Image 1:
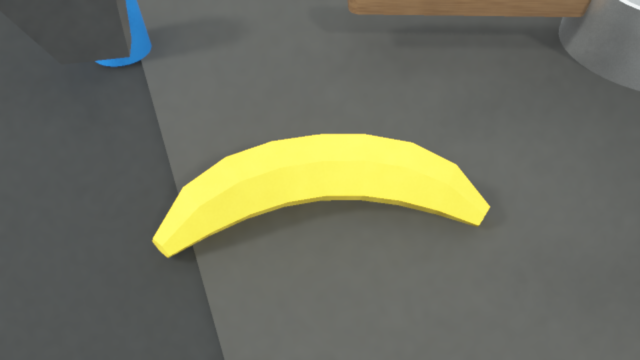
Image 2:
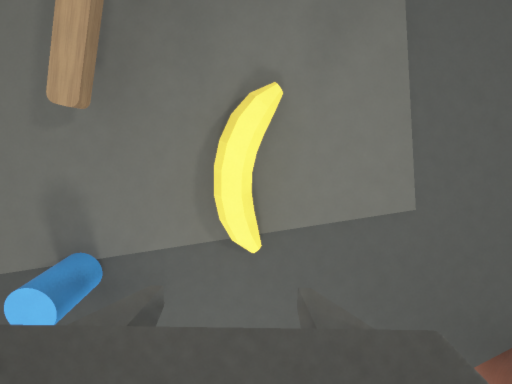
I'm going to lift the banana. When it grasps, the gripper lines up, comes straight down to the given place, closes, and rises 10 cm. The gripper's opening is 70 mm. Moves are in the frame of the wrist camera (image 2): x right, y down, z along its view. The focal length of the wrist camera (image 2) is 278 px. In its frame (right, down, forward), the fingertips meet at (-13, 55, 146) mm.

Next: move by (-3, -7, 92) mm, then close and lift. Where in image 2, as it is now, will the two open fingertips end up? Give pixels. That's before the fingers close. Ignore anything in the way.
(196, 247) and (277, 248)

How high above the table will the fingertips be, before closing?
17 mm

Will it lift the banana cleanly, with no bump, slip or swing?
No.
